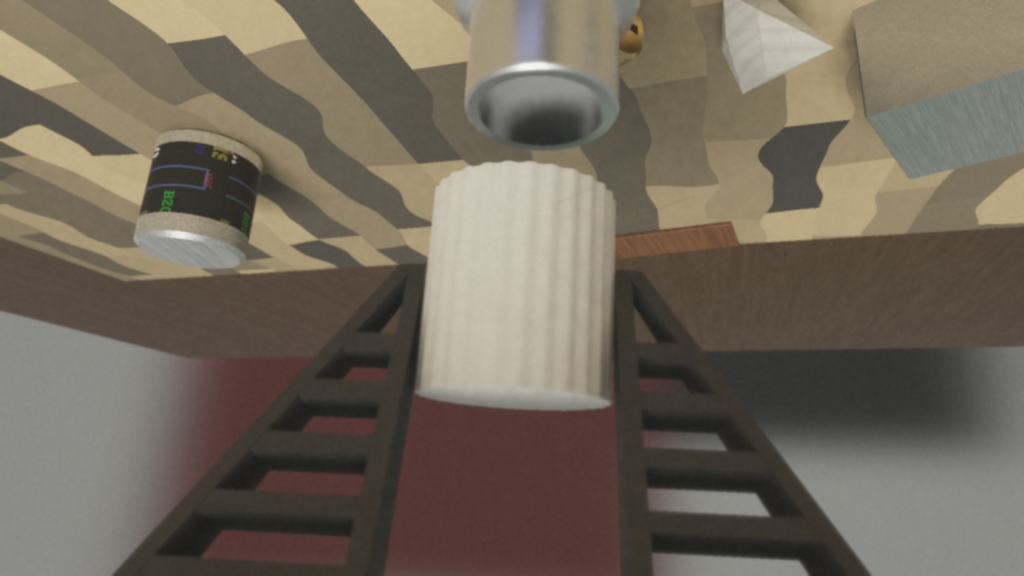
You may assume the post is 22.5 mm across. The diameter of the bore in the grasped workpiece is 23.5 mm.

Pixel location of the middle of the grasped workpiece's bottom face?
(524, 202)
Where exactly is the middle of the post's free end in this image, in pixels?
(541, 114)
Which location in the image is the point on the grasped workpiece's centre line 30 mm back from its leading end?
(513, 394)
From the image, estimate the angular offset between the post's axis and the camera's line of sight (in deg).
58°
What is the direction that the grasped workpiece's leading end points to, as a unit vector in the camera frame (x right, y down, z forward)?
[0.06, -0.96, 0.29]
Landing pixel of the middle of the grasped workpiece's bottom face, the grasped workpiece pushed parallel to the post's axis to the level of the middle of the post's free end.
(527, 151)
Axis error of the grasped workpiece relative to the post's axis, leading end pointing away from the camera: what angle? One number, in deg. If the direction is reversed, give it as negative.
-1
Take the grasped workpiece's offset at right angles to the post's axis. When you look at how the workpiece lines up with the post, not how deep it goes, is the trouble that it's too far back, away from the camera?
Yes
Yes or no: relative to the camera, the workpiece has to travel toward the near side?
Yes
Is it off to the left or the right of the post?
left
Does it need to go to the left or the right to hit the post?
right
